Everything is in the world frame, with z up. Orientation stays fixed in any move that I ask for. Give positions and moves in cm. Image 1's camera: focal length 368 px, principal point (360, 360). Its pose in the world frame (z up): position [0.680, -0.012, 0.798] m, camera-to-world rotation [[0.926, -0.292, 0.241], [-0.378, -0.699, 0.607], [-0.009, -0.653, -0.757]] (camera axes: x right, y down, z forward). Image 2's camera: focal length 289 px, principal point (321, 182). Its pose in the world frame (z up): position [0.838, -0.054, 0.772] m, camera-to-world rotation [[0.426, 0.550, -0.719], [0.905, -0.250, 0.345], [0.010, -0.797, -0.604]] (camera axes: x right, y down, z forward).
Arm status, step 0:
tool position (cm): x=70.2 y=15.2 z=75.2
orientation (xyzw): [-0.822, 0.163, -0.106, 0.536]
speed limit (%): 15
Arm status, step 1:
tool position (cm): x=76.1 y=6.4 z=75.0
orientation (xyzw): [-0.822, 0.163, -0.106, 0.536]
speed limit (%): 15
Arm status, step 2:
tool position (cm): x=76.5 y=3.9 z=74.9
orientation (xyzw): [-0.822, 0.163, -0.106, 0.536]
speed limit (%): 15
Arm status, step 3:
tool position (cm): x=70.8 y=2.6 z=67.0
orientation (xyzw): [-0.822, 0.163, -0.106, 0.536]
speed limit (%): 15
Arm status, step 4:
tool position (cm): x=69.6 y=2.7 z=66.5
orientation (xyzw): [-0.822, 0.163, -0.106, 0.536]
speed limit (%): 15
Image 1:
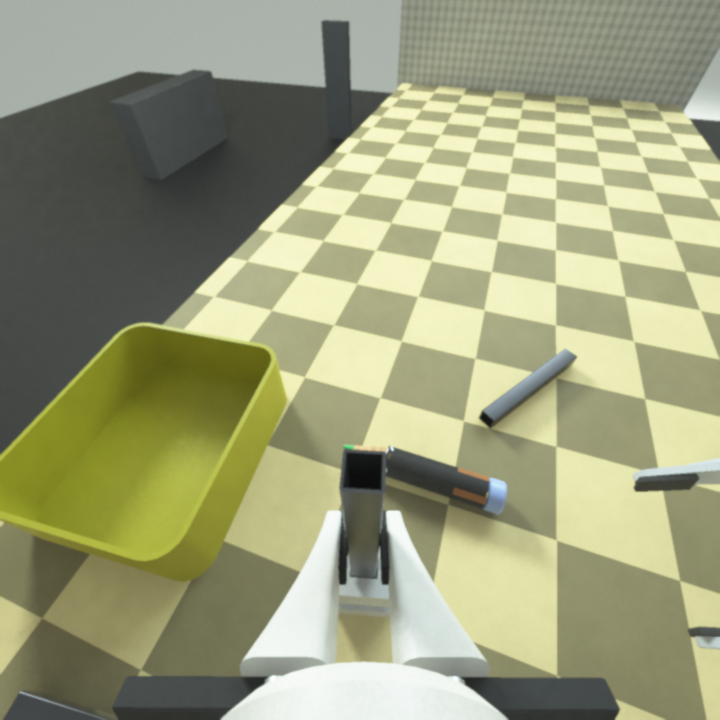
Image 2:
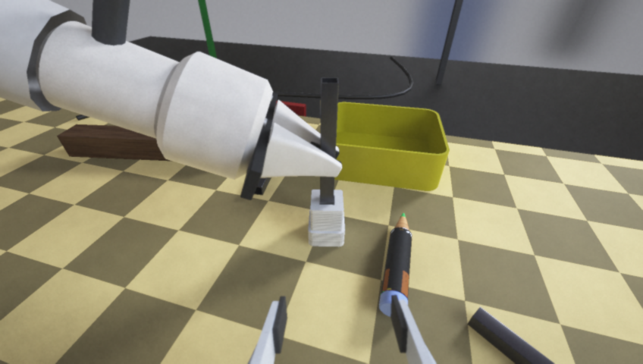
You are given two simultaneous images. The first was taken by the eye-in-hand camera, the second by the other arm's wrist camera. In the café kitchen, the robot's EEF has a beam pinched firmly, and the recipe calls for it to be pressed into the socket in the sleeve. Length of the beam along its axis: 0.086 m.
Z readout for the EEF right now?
66.5
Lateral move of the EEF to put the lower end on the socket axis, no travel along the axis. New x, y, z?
x=69.6 y=2.7 z=66.5
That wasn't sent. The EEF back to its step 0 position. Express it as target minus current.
x=0.6 y=12.5 z=8.7
